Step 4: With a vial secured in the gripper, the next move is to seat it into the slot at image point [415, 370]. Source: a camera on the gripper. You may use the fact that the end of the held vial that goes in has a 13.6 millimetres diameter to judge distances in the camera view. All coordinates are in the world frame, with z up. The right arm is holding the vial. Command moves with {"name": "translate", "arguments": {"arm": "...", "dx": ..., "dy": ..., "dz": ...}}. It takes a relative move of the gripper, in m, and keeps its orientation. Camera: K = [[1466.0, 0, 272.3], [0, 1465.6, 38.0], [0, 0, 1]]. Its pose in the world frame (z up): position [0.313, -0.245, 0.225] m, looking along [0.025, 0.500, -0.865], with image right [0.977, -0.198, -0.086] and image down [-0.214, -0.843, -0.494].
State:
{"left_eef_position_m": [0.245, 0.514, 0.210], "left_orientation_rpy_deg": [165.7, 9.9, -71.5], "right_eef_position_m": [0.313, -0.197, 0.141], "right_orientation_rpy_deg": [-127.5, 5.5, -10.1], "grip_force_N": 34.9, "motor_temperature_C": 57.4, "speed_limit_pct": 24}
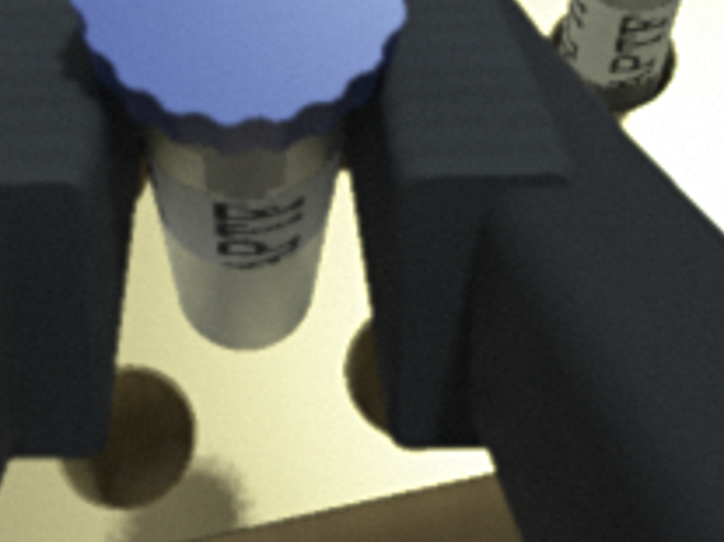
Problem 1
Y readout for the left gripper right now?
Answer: 0.514 m
